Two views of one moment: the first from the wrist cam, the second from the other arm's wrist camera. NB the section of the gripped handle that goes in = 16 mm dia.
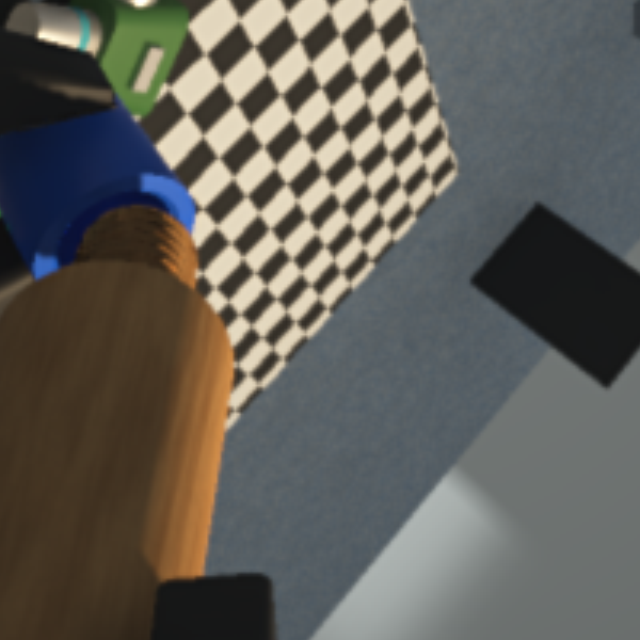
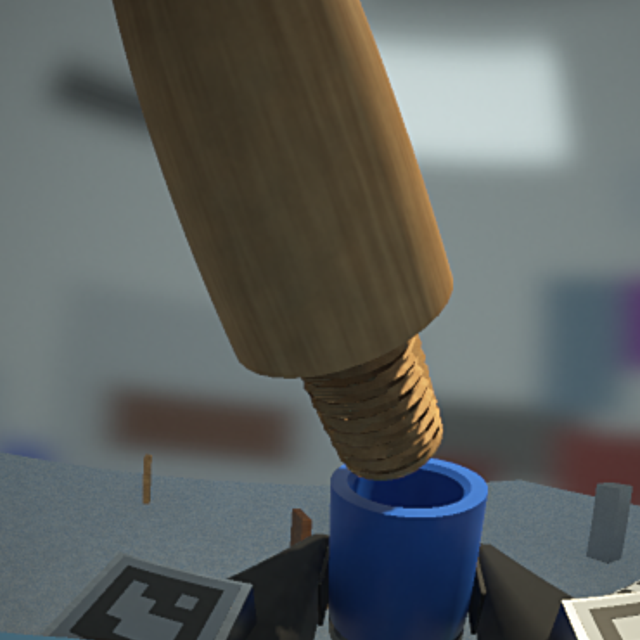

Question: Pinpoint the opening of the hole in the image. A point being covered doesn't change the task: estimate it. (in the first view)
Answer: (118, 243)
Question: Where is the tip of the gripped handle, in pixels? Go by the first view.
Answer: (139, 255)
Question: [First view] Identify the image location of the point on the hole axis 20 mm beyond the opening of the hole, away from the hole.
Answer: (182, 347)
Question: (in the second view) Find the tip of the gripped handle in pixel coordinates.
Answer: (390, 440)
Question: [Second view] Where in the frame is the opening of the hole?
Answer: (409, 481)
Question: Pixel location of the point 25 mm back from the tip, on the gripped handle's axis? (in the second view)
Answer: (335, 293)
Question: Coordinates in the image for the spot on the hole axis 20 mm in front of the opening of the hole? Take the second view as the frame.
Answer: (419, 348)
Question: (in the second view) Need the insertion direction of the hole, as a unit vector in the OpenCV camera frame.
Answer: [-0.05, 0.99, 0.09]
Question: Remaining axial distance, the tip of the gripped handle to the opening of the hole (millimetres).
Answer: 6.2 mm
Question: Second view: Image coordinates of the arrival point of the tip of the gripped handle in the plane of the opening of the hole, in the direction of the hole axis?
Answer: (388, 479)
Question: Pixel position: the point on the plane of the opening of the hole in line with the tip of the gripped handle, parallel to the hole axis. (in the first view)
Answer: (120, 226)
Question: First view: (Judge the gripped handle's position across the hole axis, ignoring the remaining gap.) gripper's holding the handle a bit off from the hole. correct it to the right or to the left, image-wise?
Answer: to the left
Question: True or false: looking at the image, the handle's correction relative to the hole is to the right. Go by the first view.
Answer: False
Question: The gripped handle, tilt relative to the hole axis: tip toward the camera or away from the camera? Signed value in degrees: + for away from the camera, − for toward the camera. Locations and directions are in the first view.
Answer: 28
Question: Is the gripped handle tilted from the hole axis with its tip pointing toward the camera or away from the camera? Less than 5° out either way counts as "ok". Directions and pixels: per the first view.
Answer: away
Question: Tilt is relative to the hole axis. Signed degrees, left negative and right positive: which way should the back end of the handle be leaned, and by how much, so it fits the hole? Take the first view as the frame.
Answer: +21°
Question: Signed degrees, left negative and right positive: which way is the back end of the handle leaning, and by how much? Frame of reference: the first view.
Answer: -21°
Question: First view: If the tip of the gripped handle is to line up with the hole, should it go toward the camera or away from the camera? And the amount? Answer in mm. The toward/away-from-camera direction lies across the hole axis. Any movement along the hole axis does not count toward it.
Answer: away, 2.8 mm
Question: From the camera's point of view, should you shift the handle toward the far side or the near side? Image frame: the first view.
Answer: The far side
